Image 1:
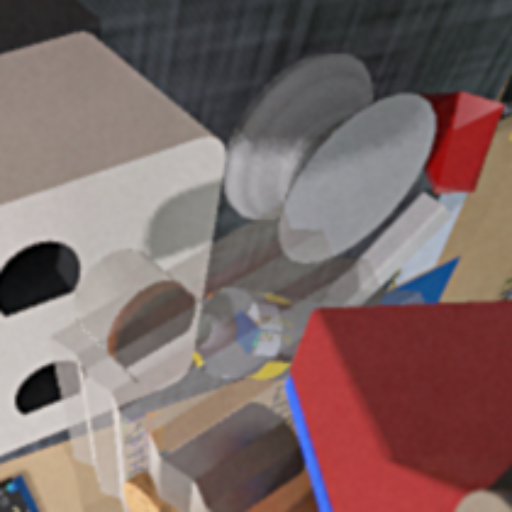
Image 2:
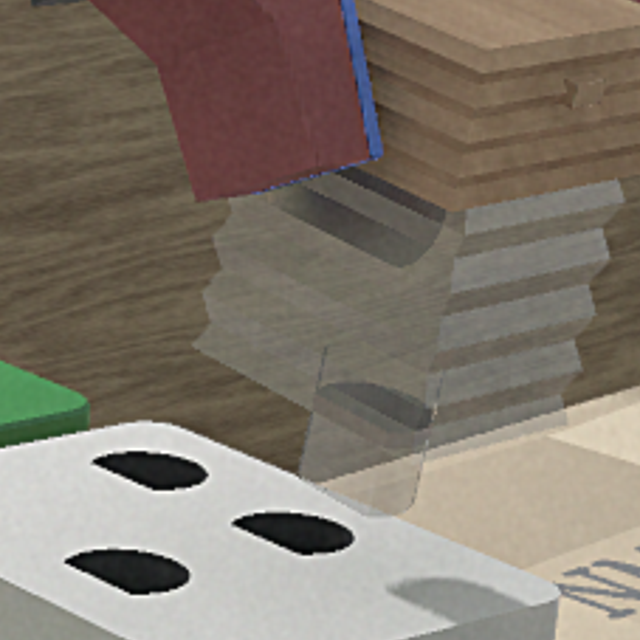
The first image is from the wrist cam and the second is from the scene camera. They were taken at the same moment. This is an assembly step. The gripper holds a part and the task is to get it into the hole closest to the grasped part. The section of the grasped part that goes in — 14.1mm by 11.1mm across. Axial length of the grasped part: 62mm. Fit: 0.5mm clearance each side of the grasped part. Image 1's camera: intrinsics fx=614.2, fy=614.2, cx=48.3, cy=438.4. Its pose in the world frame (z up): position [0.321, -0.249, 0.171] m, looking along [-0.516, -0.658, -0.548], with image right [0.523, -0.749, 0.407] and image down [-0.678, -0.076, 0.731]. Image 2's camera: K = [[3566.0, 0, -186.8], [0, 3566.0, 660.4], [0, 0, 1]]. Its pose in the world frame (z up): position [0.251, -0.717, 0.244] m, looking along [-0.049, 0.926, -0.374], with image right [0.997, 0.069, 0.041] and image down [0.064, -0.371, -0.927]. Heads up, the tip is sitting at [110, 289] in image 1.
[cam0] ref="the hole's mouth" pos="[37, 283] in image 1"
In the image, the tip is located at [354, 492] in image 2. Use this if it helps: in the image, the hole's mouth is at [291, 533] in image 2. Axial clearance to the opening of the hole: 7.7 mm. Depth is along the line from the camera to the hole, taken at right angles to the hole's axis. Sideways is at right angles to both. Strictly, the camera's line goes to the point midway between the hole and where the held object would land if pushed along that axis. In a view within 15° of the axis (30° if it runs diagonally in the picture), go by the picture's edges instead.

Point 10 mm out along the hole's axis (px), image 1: [64, 323]
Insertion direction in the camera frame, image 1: [-0.41, -0.73, 0.55]
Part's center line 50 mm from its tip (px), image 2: [444, 90]
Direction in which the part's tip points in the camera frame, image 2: [-0.13, 0.88, 0.46]
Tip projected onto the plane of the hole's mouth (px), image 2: [348, 554]
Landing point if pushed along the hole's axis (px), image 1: [88, 260]
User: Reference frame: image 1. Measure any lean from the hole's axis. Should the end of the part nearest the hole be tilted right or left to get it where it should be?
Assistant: right
